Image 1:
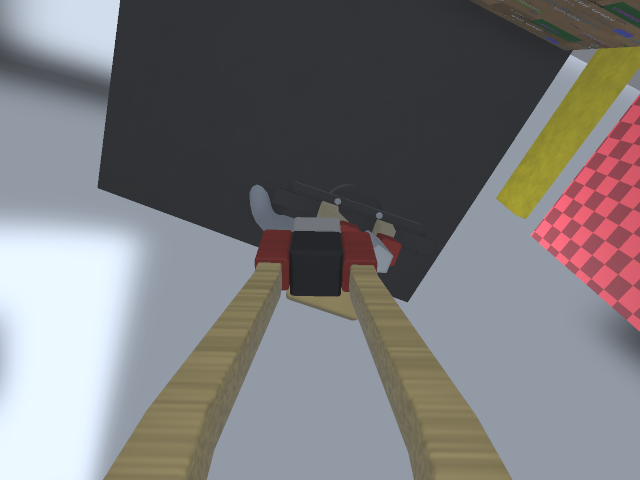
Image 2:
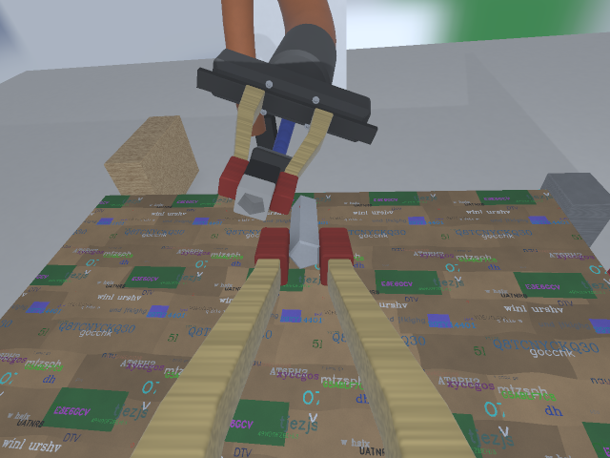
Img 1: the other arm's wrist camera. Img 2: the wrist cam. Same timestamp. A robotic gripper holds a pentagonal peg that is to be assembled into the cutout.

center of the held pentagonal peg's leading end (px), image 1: [378, 260]
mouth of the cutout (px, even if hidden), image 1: [316, 238]
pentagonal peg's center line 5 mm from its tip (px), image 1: [376, 257]
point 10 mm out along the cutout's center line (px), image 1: [316, 226]
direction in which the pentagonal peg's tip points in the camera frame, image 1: [-0.03, 0.17, -0.99]
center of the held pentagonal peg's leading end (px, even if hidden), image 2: [305, 206]
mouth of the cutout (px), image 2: [251, 204]
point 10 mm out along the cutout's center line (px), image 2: [246, 218]
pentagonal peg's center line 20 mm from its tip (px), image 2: [305, 225]
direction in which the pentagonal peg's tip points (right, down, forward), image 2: [0.00, -0.45, 0.89]
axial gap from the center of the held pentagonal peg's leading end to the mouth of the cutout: 1.6 mm
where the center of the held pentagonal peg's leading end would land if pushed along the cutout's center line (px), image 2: [305, 204]
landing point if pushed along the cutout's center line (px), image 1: [378, 262]
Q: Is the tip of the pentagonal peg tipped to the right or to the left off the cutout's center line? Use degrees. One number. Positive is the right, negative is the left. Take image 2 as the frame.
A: -2
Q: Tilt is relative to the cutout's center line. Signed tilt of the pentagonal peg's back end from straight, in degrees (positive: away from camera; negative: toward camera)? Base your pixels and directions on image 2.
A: -19°
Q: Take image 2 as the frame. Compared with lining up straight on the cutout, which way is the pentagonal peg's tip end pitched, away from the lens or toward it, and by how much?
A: Away from the lens, 19°
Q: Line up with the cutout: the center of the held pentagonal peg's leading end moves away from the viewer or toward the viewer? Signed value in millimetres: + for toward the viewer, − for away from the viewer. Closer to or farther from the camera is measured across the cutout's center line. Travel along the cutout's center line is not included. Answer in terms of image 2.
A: -9.7
